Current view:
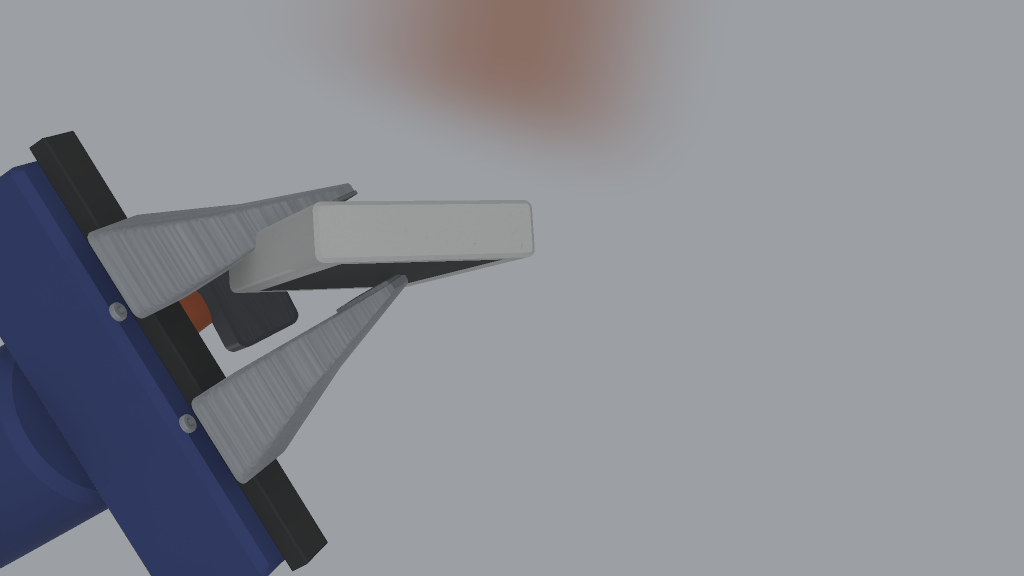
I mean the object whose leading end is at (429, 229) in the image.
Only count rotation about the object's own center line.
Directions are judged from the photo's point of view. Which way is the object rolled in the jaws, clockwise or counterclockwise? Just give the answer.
Clockwise
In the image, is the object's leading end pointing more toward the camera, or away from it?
Toward
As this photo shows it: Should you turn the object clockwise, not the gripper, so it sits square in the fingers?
No
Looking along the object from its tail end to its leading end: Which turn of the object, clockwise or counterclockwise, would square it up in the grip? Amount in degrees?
28° clockwise
